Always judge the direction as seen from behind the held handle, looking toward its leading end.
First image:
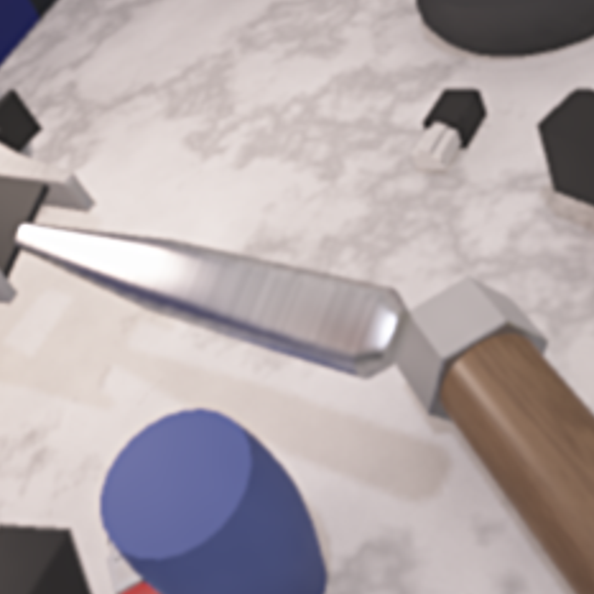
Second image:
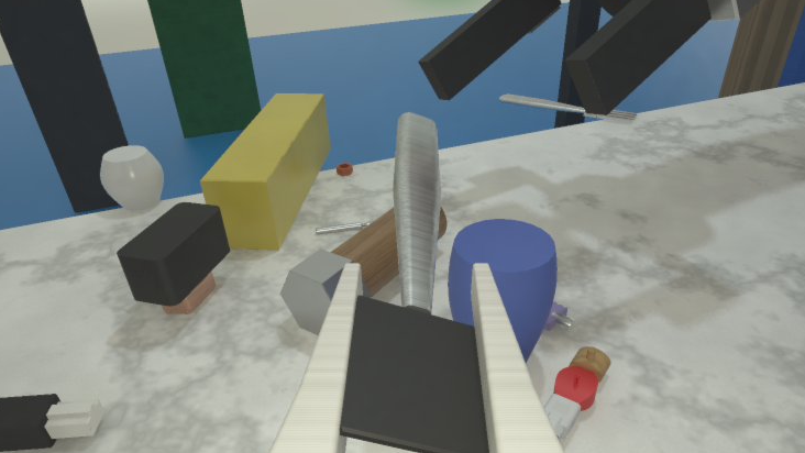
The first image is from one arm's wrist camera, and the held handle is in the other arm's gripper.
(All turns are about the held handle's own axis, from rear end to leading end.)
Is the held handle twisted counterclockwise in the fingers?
no

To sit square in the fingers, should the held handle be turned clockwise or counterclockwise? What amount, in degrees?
19° counterclockwise
